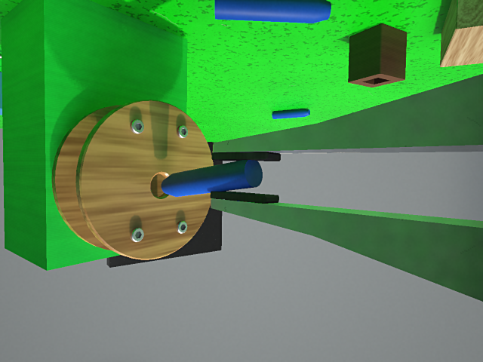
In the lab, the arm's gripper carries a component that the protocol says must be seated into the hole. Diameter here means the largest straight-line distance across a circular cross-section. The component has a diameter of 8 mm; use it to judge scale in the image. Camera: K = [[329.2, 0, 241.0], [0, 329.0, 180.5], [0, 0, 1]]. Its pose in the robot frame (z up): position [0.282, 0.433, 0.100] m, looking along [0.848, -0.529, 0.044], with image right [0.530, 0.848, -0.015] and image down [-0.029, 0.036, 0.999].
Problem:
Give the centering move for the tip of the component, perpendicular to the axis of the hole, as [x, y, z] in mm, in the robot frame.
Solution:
[0.0, 0.0, -0.1]
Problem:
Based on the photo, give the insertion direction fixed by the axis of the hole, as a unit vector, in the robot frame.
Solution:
[0.13, -0.99, 0.00]
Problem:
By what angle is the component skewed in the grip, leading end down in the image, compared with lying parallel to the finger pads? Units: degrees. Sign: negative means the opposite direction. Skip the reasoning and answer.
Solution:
8
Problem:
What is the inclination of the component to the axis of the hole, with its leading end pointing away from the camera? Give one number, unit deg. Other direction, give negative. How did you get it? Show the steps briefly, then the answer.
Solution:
If it were straight, the component would be seen about 38° from end-on
It's seen about 38° from end-on
Its rear end leans 38 - 38 = 0°
So: 0
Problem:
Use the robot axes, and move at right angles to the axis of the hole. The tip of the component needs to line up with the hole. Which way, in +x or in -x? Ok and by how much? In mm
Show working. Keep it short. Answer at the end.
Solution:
Move down in the image ≈ -0.1 mm, along [-0.10, -0.01, 1.00]
Move away from the camera ≈ 0.0 mm, along [0.99, 0.13, 0.10]
x: -0.1 × -0.1 + 0.0 × 0.99 = 0.0 mm
So: 0.0 mm
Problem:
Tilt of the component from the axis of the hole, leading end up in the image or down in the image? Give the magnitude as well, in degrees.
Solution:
8° down
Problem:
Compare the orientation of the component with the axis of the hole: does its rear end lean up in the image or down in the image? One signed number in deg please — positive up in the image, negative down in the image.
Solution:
8
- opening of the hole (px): (161, 185)
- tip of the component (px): (167, 186)
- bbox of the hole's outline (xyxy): [151, 173, 171, 197]
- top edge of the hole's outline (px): (162, 173)
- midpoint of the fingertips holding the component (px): (218, 175)
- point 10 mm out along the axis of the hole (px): (180, 186)
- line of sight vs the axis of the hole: 37°
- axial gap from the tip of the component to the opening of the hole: 3.2 mm
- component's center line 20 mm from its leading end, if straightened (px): (208, 189)
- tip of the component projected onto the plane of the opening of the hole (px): (161, 185)
